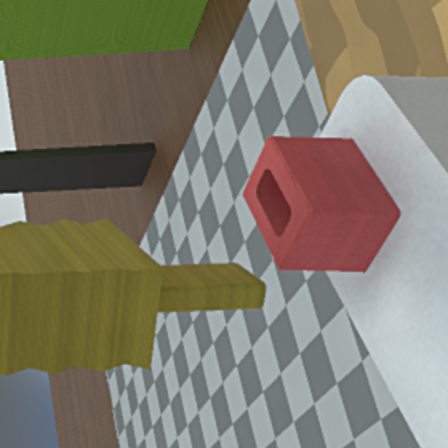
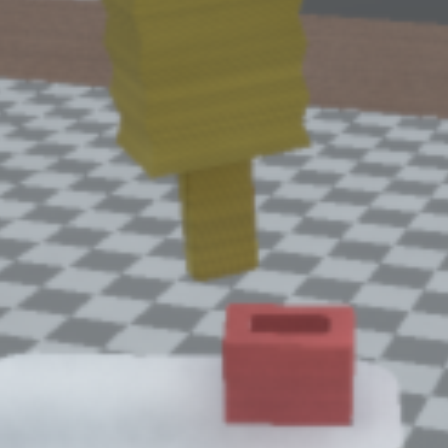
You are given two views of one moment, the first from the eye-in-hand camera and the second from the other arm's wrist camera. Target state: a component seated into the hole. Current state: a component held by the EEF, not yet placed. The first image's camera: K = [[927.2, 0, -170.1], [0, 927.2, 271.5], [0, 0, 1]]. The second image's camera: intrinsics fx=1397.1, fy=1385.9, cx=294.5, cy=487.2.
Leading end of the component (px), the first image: [249, 285]
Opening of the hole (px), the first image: [273, 202]
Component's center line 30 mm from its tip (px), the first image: [52, 292]
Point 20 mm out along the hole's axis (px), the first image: [142, 198]
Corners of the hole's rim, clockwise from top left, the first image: [267, 163], [293, 213], [279, 241], [254, 191]
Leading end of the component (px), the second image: [223, 271]
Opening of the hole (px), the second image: [289, 323]
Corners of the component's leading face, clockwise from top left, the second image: [186, 272], [249, 259], [259, 269], [196, 283]
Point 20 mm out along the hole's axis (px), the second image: [291, 189]
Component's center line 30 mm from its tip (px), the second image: [205, 61]
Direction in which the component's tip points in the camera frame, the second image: [0.05, 0.83, 0.56]
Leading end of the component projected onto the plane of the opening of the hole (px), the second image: [223, 295]
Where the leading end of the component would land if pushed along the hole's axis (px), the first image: [274, 285]

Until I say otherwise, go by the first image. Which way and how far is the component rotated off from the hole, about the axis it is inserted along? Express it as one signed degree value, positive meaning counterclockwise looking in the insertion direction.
+24.4°

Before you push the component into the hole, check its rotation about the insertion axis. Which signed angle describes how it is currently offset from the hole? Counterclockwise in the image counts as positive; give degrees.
+24.4°

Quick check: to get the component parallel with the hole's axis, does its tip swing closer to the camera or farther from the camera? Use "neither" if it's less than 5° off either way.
neither

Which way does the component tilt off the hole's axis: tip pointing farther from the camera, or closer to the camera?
Farther

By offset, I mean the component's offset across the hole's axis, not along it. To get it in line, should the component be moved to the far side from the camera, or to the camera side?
To the far side from the camera, 1.5 mm.

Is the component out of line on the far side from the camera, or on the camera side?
On the camera side, 1.5 mm.

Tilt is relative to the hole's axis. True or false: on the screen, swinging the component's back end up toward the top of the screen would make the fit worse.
False
